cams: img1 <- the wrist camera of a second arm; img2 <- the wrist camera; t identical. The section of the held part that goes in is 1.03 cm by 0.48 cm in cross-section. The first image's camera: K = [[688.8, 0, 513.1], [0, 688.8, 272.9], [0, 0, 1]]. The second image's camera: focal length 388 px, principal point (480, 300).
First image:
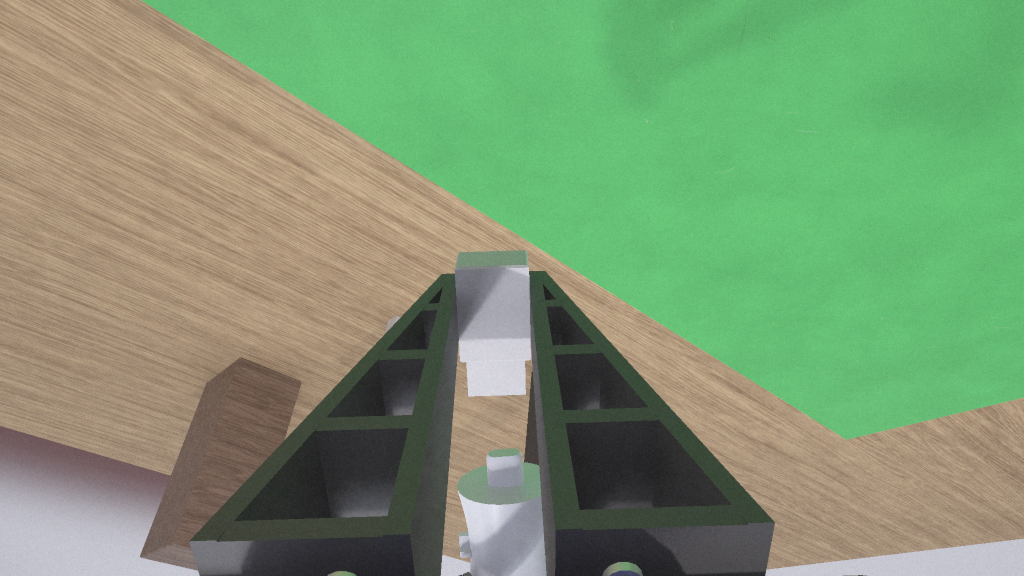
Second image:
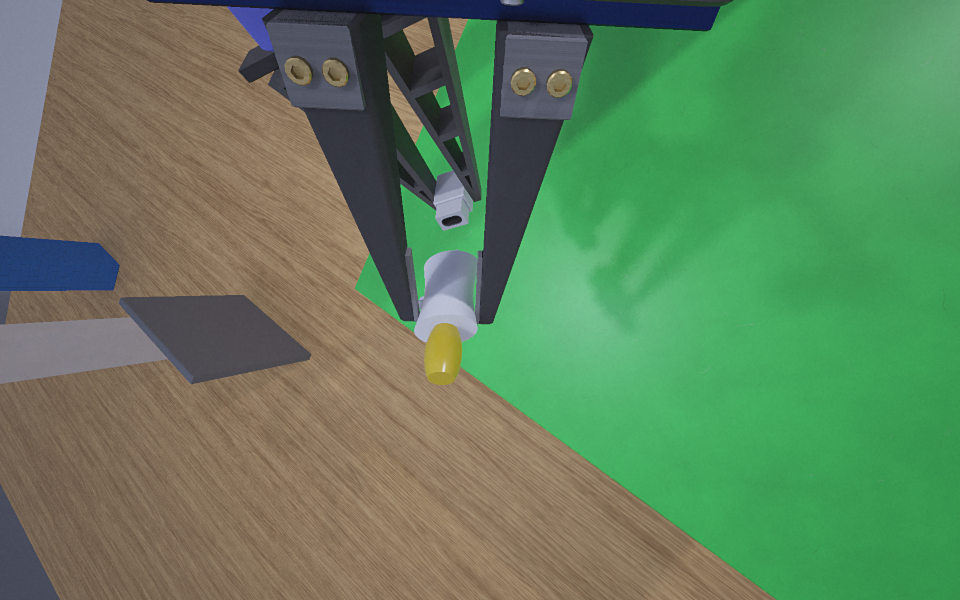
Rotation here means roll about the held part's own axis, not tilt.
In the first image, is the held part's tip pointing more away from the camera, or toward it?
Toward
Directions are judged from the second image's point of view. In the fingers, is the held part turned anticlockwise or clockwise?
Anticlockwise
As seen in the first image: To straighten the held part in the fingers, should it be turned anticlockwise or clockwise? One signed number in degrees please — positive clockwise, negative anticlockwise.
-22
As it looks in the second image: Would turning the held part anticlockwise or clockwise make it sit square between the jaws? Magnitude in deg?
22° clockwise
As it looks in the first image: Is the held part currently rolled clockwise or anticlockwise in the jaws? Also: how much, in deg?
22° clockwise
